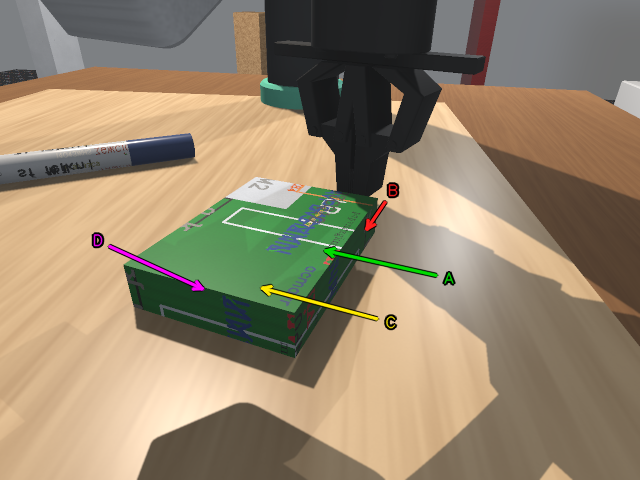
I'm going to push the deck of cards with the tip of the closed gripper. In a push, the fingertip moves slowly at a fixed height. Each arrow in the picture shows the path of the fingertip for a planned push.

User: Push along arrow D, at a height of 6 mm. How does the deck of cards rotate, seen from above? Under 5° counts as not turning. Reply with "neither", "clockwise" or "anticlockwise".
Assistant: anticlockwise
